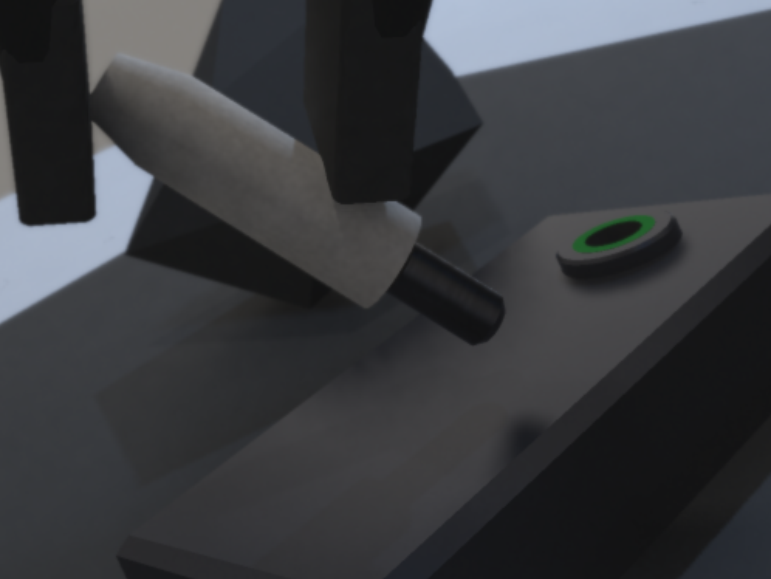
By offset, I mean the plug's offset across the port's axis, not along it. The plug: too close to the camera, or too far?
Too close
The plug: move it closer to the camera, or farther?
Farther
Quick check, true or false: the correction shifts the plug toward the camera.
False
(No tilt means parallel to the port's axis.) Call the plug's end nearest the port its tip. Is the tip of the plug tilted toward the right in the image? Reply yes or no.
yes
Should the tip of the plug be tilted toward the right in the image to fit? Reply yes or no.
no
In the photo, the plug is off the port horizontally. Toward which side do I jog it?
The right side
